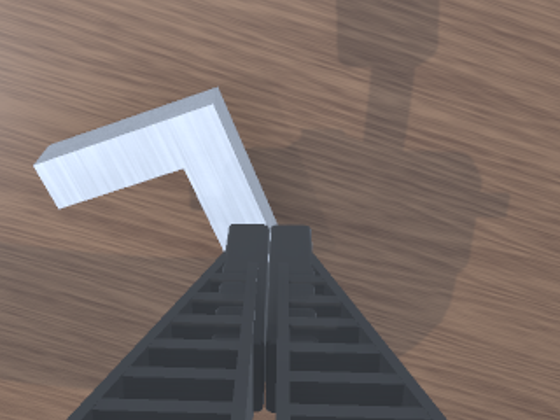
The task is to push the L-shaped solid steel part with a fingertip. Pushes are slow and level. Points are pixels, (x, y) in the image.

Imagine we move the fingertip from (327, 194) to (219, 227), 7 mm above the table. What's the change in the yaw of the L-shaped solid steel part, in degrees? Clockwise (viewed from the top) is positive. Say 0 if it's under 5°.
29

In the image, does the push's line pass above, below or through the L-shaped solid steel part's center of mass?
Below it

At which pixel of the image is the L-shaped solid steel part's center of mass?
(187, 180)

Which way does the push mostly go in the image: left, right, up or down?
left
